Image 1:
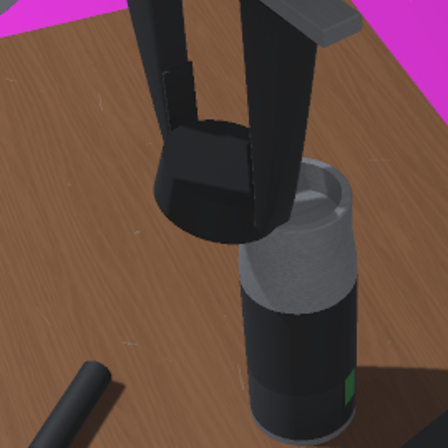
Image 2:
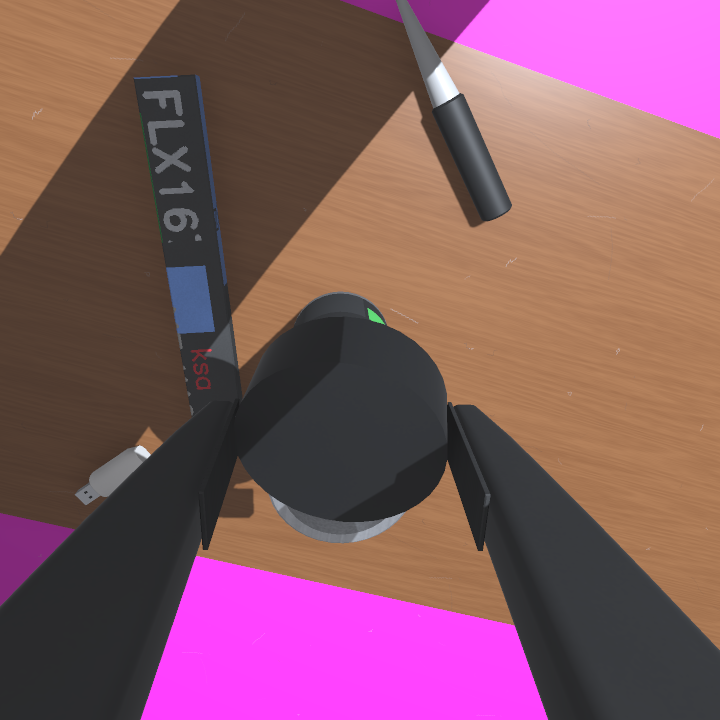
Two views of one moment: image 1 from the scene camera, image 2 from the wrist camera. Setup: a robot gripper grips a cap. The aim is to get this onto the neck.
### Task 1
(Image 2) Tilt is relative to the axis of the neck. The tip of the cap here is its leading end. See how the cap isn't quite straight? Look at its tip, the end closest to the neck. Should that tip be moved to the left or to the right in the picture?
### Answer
Left

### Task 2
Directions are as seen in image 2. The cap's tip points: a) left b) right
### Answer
b

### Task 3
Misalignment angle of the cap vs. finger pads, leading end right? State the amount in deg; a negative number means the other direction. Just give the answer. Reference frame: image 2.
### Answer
8.2

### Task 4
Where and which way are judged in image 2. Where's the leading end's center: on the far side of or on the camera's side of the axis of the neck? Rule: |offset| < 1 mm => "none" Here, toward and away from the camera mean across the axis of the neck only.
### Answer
Camera's side

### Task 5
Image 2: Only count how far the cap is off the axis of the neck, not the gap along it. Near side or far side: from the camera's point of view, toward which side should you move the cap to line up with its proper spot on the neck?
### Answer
Far side

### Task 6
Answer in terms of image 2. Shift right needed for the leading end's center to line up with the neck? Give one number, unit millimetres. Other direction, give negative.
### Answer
-2

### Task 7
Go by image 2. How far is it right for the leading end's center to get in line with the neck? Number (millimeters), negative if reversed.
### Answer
-2

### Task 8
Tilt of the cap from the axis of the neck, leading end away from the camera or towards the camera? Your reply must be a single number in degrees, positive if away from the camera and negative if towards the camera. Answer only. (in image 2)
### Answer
-13.6

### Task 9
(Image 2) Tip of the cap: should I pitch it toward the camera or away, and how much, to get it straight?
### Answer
Away, 13.6°
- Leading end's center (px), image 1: (218, 199)
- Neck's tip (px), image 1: (295, 193)
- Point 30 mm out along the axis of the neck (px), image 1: (293, 129)
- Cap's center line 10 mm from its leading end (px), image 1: (224, 178)
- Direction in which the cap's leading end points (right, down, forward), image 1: [-0.30, 0.67, 0.67]
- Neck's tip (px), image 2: (341, 483)
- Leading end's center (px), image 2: (349, 399)
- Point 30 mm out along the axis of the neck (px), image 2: (342, 556)
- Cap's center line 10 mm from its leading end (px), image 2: (343, 427)
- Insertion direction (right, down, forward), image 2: [-0.04, -0.36, 0.93]
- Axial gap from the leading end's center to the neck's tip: 15 mm
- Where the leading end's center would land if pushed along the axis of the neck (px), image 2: (348, 375)
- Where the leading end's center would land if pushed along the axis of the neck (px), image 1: (221, 230)
